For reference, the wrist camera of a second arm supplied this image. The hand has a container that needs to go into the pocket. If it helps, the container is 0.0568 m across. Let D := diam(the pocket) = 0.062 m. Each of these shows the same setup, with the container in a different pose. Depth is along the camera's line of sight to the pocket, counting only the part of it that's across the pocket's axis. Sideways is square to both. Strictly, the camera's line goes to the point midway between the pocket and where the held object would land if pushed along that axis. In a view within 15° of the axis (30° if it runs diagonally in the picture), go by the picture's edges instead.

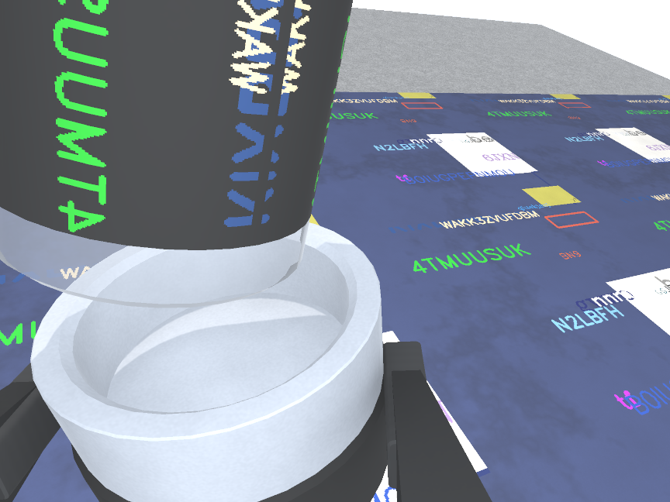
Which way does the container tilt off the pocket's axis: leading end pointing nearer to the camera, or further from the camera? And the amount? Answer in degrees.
nearer, 3°
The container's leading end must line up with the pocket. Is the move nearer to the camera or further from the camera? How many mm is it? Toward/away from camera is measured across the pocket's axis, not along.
further, 2.9 mm
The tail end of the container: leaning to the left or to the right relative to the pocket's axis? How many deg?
right, 19°
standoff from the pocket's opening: 20.5 mm

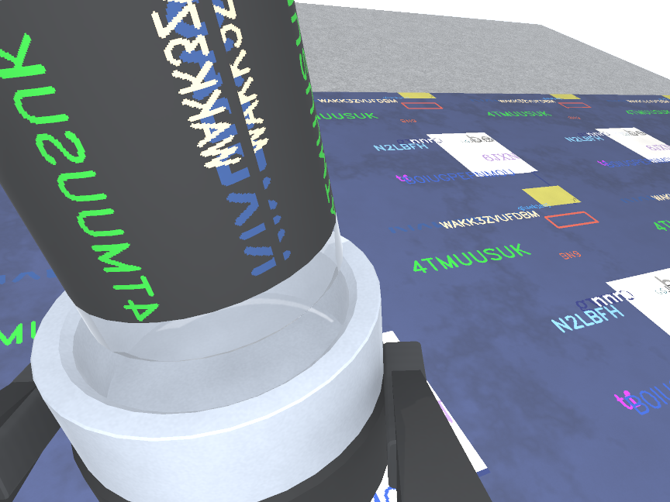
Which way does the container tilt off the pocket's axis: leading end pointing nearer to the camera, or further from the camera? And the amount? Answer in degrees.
nearer, 3°
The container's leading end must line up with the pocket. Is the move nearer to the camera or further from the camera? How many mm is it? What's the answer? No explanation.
nearer, 0.4 mm
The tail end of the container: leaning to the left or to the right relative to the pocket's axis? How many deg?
left, 5°
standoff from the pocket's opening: 5.1 mm

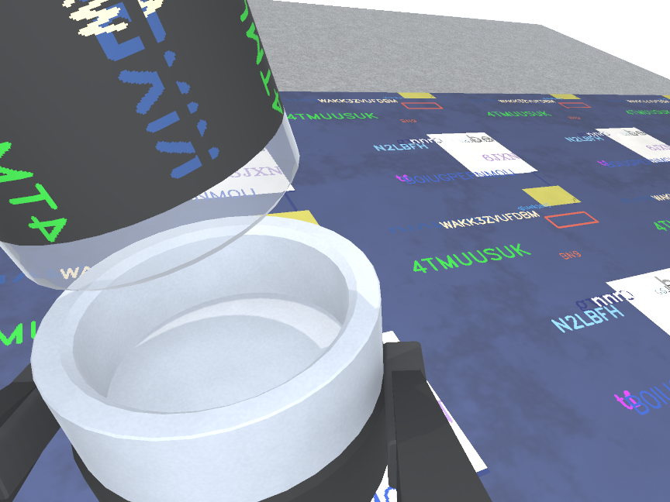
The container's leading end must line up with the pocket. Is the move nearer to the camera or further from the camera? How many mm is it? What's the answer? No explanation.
nearer, 1.9 mm
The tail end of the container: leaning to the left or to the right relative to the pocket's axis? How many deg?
left, 11°
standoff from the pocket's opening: 25.4 mm

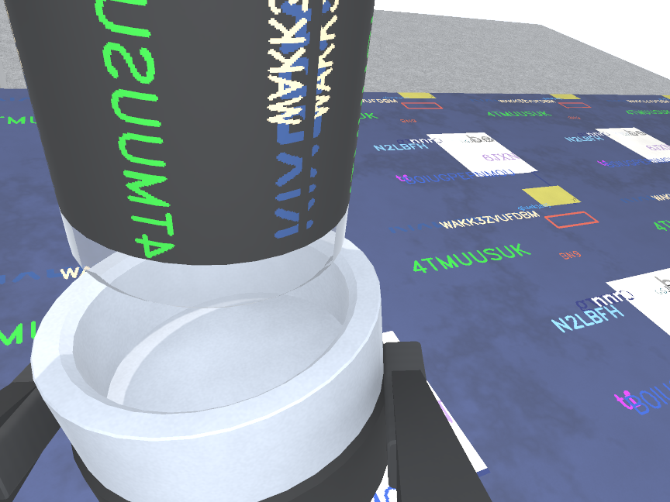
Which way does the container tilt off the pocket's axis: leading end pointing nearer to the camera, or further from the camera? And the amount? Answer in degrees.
further, 5°
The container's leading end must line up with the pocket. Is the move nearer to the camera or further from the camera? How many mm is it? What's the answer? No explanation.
nearer, 3.8 mm
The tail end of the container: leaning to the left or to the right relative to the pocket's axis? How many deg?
right, 9°
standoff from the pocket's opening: 15.8 mm

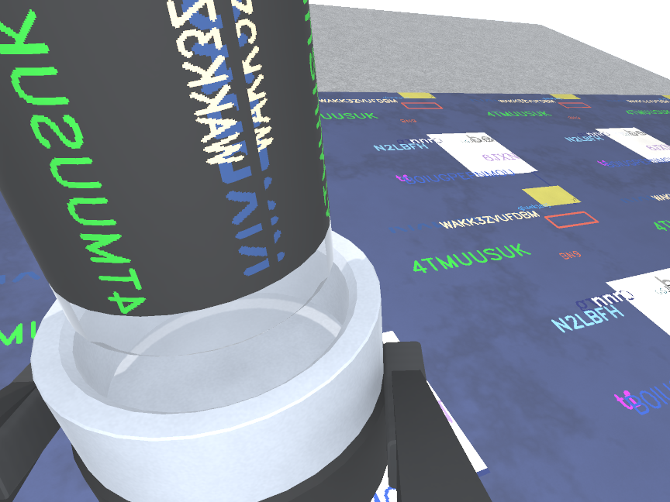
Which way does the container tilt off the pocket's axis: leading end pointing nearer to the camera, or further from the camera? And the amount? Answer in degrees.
0°
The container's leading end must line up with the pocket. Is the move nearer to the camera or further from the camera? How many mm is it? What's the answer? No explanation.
0.0 mm
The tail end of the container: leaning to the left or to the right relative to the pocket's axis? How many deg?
0°
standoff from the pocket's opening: 8.0 mm

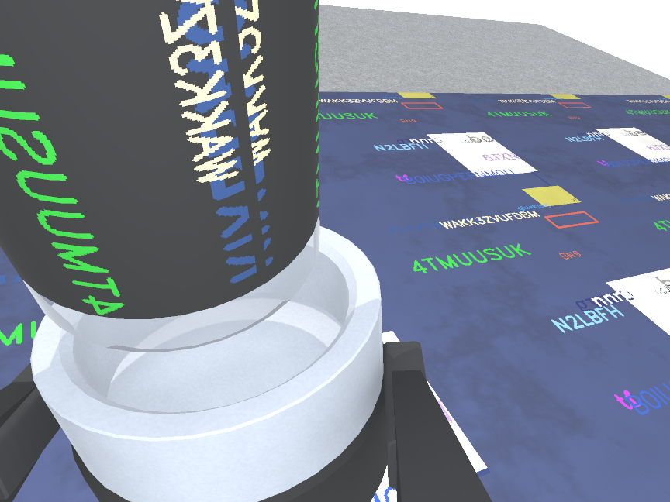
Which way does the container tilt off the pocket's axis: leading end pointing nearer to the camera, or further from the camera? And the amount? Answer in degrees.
further, 13°
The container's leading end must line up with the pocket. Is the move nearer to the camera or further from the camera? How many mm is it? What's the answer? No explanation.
further, 0.7 mm
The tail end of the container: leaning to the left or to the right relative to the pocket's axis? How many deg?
right, 1°
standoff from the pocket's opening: 16.4 mm

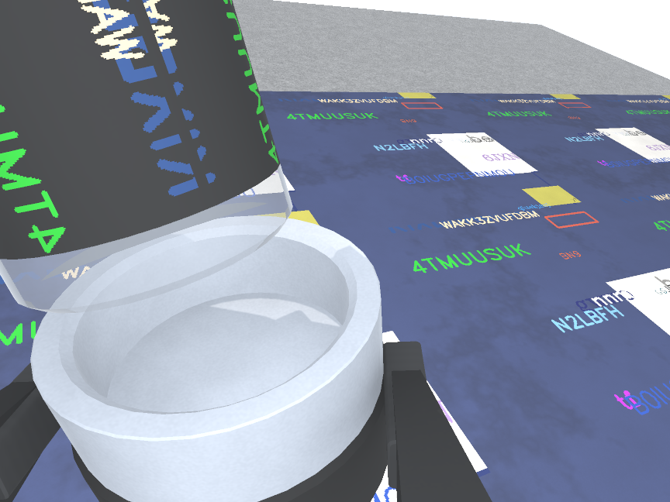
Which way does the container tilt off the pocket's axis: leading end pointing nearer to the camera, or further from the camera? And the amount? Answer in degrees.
nearer, 14°
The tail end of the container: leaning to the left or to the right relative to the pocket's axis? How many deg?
left, 5°
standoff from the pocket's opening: 15.2 mm
